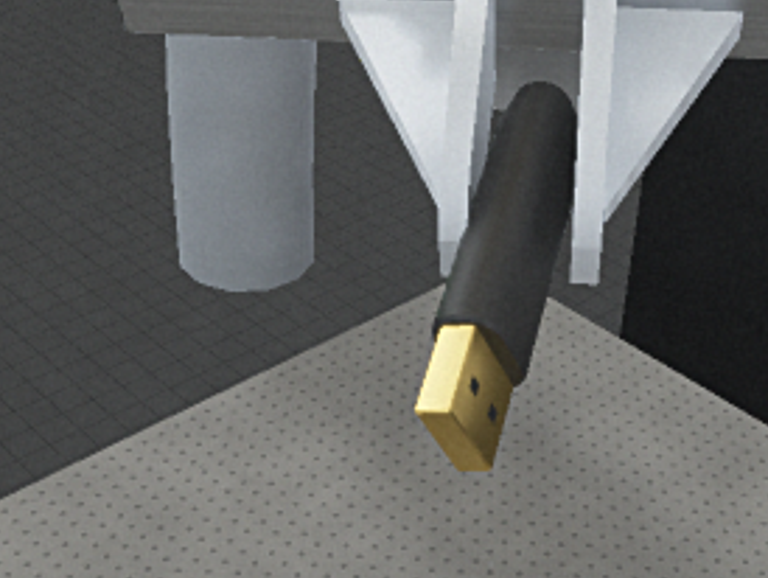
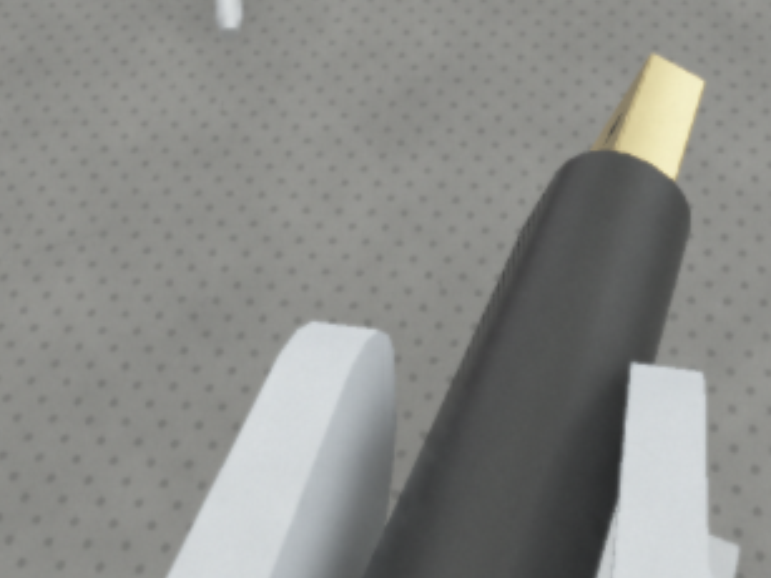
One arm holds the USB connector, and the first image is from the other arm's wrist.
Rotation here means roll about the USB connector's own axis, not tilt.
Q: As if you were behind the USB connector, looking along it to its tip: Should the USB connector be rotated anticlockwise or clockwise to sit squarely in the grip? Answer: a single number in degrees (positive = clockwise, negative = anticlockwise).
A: -22

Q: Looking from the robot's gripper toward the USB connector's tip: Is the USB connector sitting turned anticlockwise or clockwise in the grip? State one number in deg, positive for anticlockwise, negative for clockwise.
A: -22

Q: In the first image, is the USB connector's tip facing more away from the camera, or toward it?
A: toward

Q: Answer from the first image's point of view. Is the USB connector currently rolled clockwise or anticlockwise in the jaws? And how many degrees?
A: 22° anticlockwise

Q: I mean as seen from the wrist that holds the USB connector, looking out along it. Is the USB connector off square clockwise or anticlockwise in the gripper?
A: clockwise
